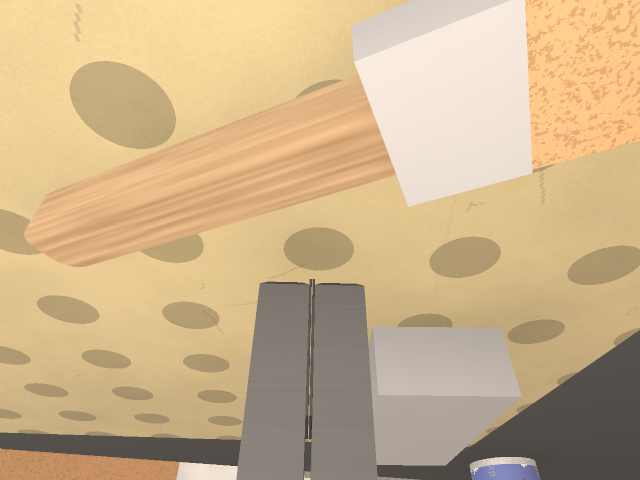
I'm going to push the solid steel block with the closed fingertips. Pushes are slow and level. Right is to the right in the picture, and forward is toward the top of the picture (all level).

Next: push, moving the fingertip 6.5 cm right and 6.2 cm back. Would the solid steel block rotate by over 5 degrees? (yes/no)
yes

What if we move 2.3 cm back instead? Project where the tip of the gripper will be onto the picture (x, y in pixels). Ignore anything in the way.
(312, 334)

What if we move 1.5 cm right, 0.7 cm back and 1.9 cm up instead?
(366, 372)

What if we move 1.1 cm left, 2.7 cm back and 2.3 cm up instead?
(275, 409)
